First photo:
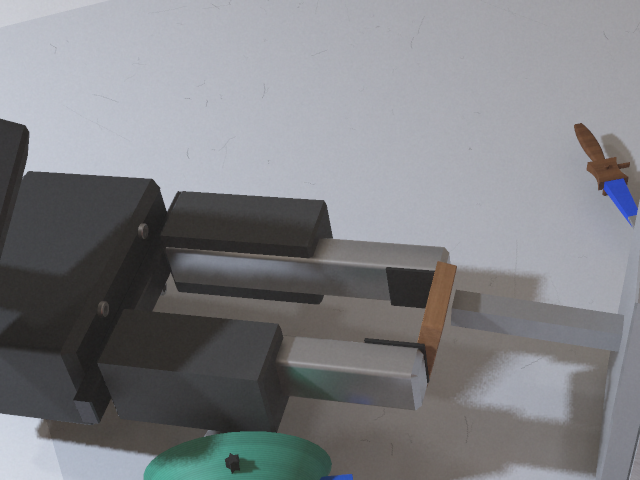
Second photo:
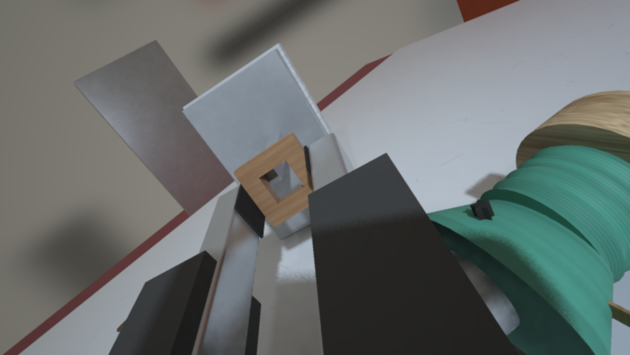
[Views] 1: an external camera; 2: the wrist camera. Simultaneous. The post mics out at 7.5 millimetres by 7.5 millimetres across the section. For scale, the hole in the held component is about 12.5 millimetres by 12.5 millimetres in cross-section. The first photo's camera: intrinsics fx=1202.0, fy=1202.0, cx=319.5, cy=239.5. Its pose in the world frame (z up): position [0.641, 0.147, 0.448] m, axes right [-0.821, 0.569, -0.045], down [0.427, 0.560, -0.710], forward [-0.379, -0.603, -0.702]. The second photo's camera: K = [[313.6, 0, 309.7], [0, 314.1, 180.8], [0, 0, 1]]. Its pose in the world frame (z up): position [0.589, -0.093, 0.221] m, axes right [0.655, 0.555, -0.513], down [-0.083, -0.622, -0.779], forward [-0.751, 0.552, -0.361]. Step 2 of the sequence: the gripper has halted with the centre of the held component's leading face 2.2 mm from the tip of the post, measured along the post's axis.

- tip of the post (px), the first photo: (453, 307)
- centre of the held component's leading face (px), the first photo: (442, 326)
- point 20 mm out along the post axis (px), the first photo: (386, 297)
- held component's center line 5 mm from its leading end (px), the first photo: (425, 322)
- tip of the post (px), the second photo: (268, 177)
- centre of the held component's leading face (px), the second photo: (283, 178)
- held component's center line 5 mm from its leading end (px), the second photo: (282, 181)
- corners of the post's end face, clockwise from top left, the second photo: (255, 174), (271, 165), (281, 180), (266, 188)
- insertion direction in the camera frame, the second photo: [-0.01, -0.41, 0.91]
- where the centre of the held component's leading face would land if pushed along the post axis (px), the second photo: (284, 176)
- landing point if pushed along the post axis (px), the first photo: (449, 328)
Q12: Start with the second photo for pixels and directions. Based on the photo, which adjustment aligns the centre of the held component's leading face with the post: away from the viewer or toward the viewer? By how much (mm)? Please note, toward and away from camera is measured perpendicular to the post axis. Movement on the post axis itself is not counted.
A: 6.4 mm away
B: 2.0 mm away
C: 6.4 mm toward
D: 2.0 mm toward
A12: B
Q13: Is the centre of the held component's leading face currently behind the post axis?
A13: no
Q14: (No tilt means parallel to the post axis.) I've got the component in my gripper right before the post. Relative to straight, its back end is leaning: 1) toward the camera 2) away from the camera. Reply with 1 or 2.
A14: 1
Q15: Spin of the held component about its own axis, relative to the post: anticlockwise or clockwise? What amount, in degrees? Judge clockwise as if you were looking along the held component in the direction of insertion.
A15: anticlockwise, 3°
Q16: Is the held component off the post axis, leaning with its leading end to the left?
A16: no
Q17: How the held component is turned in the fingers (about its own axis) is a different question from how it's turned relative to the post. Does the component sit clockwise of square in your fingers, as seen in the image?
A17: No
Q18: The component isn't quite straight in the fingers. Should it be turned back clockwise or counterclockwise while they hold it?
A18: It should be turned back clockwise, 3 degrees.
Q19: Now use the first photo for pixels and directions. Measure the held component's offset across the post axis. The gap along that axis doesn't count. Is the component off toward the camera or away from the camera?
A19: toward the camera
